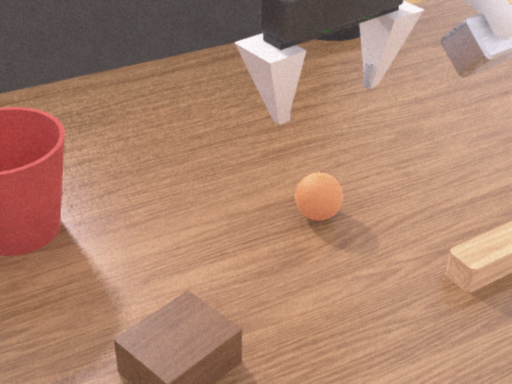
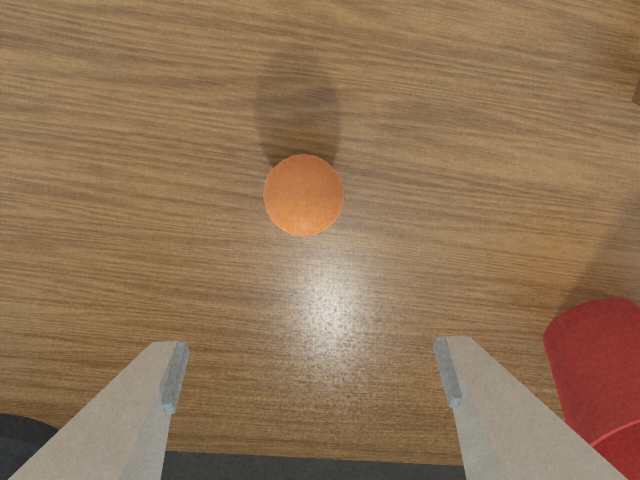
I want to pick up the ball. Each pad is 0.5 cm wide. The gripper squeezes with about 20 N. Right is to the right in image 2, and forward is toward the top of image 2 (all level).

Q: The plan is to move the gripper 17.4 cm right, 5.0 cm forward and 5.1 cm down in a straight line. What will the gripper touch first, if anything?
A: Nothing
